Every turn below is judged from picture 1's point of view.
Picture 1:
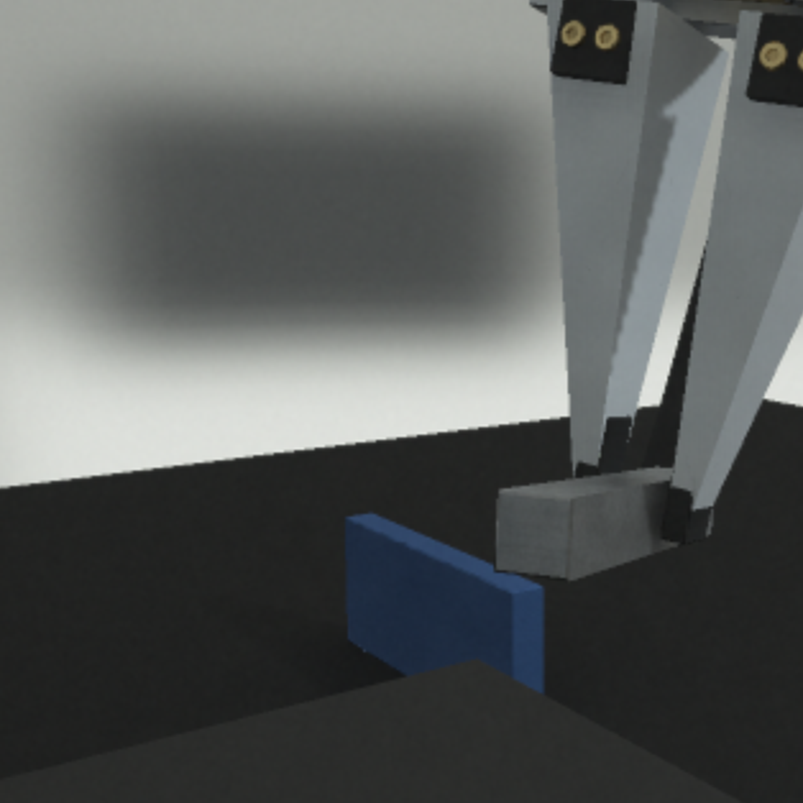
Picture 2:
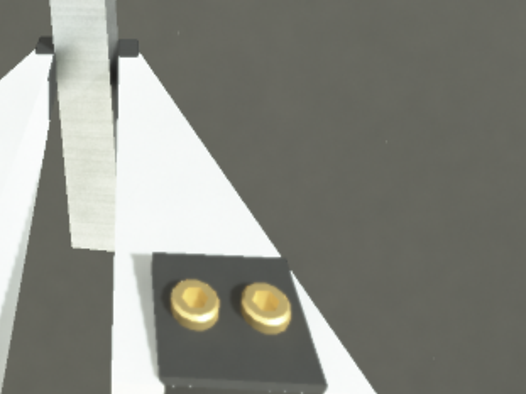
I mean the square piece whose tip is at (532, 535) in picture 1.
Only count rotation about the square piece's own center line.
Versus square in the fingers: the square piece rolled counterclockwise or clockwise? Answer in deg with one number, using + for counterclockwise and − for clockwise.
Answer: 9
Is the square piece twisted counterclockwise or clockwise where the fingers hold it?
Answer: counterclockwise
